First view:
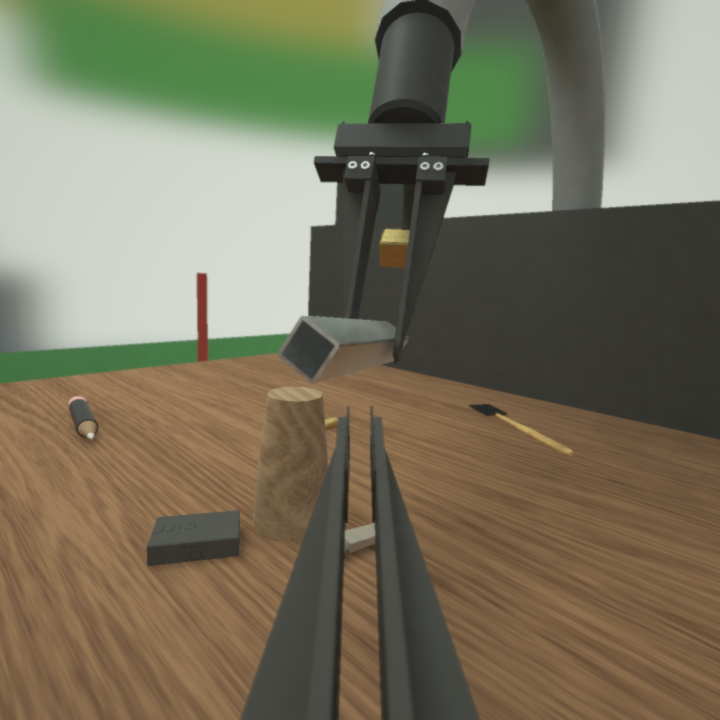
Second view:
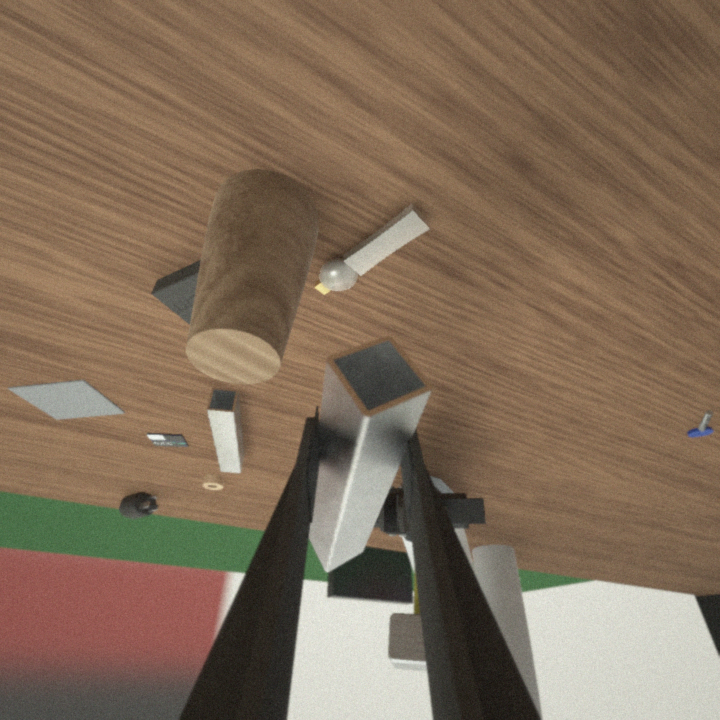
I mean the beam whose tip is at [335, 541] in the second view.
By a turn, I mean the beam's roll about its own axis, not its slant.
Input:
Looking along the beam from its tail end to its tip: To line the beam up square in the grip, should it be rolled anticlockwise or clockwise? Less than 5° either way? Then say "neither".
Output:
clockwise
